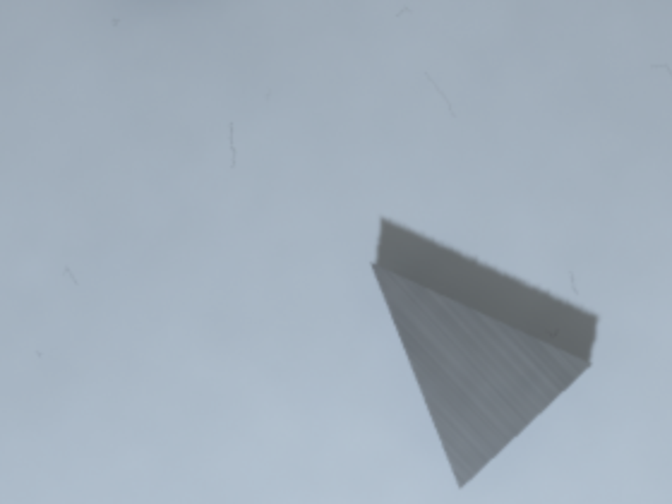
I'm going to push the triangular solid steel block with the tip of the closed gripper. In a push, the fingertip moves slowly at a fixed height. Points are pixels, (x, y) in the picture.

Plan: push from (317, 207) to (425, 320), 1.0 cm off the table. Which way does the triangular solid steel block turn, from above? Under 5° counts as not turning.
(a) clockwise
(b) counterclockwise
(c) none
c
